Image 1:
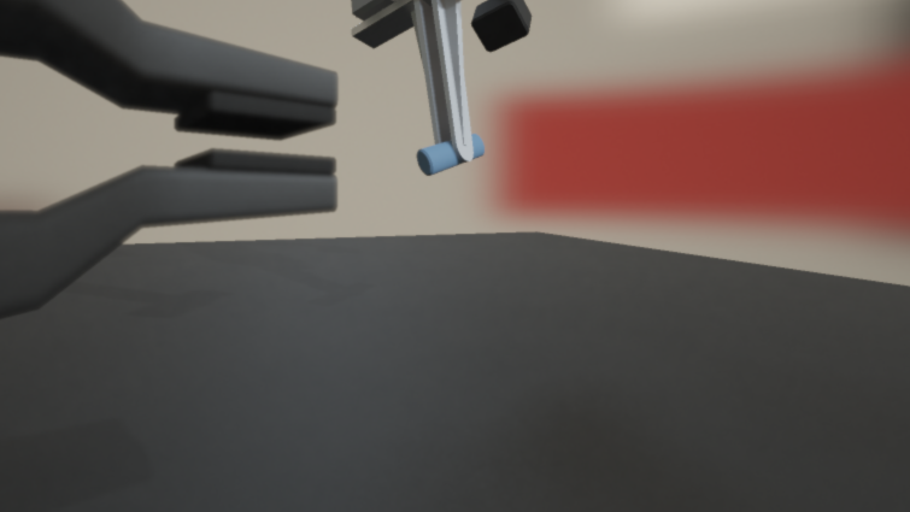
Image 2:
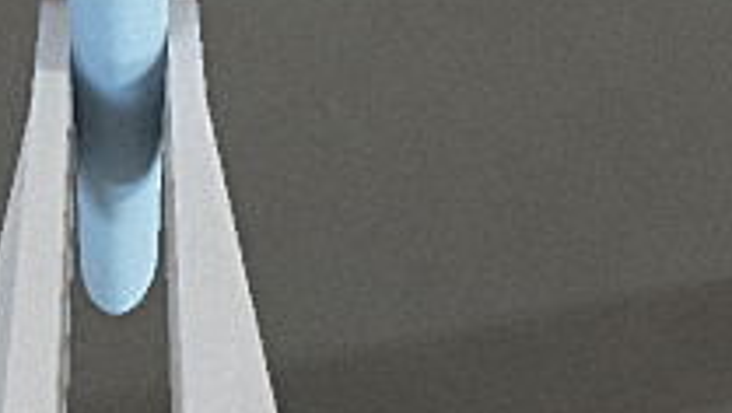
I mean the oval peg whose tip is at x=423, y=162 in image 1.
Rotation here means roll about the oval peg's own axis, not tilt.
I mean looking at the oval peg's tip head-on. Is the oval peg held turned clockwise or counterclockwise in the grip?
Counterclockwise
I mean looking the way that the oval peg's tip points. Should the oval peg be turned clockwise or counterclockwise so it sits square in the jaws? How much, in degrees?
Counterclockwise, 4°
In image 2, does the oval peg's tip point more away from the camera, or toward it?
Away
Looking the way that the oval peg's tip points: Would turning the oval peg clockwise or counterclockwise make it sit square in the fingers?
Counterclockwise
